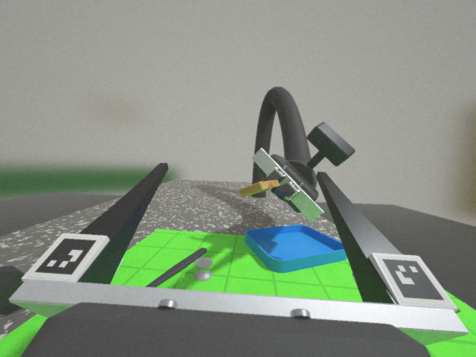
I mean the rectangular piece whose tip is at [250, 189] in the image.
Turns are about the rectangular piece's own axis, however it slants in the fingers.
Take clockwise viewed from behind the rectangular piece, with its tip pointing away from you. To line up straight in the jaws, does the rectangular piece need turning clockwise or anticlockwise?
Clockwise
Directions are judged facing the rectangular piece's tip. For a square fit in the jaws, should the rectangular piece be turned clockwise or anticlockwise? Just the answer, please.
Anticlockwise
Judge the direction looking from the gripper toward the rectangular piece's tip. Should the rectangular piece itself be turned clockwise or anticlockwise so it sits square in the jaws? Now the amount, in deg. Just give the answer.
22° clockwise
